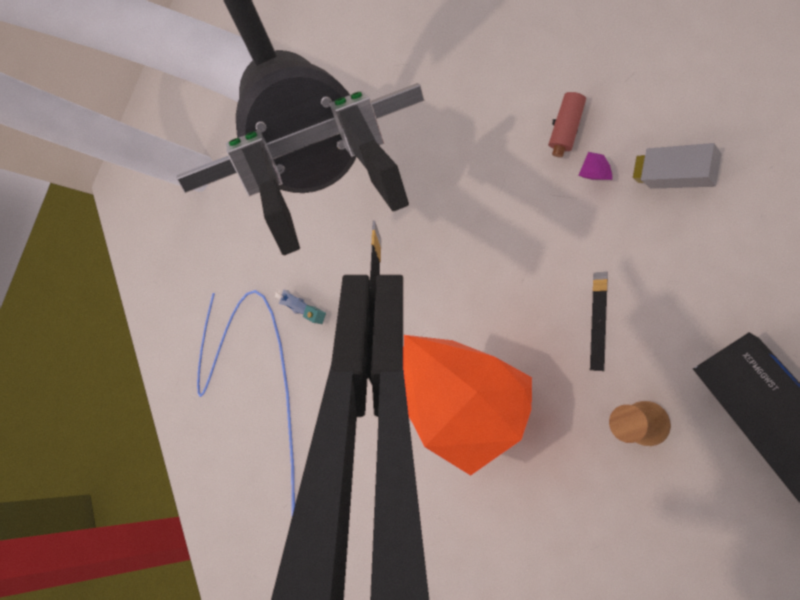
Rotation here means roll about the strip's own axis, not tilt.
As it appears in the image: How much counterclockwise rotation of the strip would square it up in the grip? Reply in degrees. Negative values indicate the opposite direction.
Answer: -13
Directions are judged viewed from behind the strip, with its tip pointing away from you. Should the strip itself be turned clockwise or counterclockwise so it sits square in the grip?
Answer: clockwise
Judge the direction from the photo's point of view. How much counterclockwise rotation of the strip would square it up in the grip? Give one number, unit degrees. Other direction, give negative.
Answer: -13
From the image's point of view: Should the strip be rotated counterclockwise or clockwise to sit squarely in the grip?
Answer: clockwise
